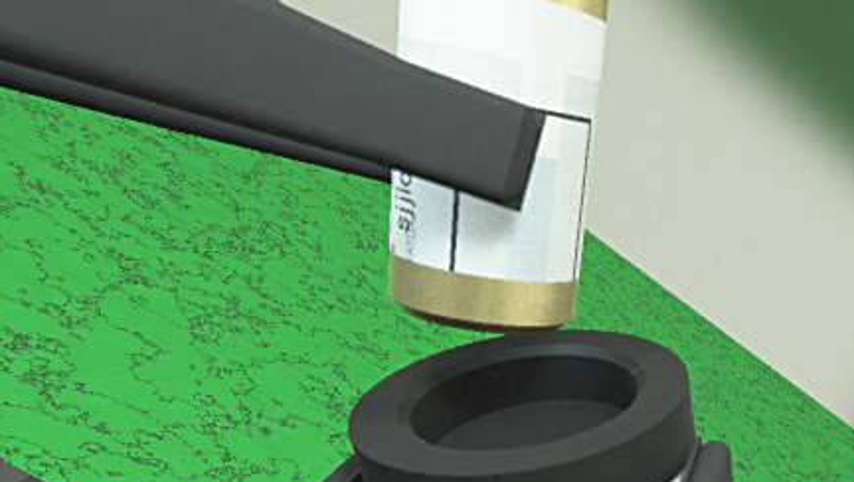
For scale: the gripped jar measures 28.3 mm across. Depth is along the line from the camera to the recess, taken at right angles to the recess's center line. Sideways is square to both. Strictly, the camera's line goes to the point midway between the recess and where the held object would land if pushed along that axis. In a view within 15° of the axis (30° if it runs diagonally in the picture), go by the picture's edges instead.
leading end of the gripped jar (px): (483, 315)
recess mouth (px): (525, 391)
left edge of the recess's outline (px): (406, 412)
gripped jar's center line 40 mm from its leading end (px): (503, 53)
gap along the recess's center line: 9.3 mm
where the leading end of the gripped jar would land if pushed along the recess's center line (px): (495, 367)
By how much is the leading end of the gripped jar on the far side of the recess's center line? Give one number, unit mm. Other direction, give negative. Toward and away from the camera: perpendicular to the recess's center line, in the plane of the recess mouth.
+11.6
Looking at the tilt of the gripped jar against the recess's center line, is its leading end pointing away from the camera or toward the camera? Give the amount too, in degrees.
toward, 7°
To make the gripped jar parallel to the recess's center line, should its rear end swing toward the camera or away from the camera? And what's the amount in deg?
toward, 7°
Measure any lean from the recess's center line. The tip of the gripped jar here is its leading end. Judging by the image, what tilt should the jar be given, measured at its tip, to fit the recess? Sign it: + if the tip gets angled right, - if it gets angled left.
16°
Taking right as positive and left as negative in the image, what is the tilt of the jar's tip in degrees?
-16°
